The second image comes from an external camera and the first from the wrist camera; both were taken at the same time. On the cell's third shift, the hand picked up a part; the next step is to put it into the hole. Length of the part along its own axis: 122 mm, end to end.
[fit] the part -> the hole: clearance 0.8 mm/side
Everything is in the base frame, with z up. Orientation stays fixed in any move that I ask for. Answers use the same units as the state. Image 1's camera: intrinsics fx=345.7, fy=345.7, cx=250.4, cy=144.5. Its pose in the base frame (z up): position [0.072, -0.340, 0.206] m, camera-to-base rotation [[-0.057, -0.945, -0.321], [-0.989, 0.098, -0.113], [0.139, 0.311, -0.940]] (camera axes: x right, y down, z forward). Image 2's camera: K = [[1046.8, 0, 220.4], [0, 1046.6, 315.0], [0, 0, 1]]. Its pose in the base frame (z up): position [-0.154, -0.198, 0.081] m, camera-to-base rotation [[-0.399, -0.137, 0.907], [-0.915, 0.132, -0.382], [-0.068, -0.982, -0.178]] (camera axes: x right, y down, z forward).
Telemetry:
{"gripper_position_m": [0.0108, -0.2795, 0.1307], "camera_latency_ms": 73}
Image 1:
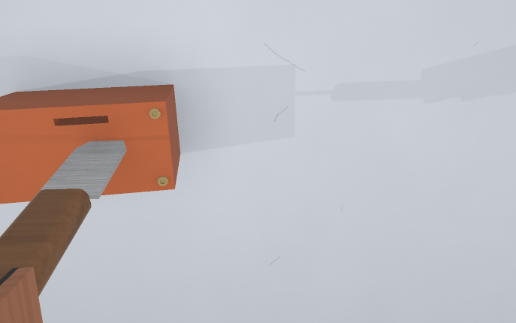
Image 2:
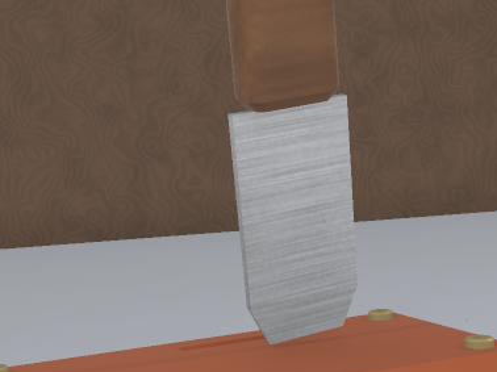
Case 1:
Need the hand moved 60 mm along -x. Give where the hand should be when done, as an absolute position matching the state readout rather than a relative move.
[-0.0492, -0.2795, 0.1307]
